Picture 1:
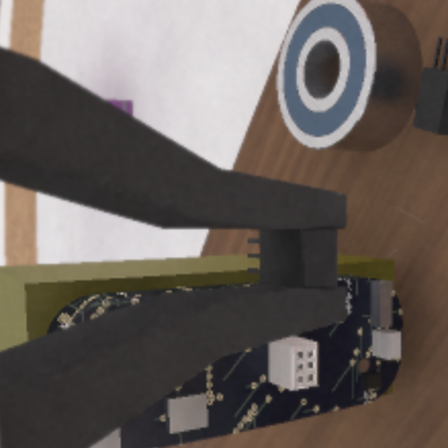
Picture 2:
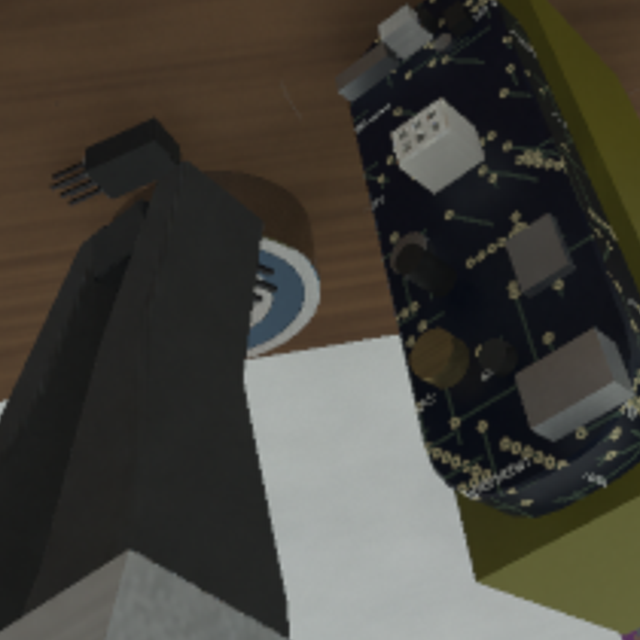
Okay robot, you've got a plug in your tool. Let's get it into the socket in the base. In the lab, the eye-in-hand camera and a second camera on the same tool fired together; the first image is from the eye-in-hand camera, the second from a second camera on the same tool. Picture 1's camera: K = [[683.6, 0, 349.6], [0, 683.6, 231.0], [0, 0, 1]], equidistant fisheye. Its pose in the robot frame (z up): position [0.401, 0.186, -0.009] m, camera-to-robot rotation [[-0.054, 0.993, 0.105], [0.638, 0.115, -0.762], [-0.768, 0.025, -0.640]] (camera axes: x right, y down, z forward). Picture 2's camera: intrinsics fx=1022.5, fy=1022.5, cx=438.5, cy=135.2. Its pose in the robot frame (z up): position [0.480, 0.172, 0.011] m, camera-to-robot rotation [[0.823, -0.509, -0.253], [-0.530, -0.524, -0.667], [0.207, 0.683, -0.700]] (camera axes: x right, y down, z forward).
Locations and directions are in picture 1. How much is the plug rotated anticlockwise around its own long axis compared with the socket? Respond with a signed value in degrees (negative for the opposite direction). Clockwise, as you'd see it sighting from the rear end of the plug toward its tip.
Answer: -1
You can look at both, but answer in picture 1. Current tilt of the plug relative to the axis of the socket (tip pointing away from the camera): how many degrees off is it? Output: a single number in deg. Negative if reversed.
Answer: 7
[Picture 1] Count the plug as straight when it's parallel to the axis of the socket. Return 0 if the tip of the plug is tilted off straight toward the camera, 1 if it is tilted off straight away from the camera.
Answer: 1
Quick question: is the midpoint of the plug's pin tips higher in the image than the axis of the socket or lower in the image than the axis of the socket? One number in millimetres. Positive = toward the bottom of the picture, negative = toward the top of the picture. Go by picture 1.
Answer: -18
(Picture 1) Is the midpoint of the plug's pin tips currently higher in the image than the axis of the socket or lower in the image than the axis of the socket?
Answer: higher
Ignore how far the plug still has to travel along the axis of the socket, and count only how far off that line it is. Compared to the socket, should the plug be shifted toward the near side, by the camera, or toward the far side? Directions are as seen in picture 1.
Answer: Toward the far side, 23 mm.
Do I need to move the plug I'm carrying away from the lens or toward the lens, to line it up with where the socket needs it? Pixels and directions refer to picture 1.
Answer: I need to move it away from the lens.
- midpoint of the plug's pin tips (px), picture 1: (255,255)
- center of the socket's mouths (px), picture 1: (305,366)
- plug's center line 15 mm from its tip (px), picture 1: (296,257)
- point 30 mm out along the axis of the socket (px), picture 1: (410,399)
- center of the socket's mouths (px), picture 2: (418,130)
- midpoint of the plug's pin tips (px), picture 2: (259,291)
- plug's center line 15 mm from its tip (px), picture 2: (166,257)
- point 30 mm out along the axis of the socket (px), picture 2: (265,8)
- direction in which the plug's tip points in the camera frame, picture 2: [0.60, 0.37, 0.71]
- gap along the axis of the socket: 8 mm
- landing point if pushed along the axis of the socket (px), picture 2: (303,315)
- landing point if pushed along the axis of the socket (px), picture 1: (231,252)
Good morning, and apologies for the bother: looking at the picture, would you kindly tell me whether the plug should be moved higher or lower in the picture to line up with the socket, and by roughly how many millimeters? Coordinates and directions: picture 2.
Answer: Higher, by 29 mm
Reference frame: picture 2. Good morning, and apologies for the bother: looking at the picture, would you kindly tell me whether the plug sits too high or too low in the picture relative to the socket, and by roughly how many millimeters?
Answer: Too low, by 29 mm
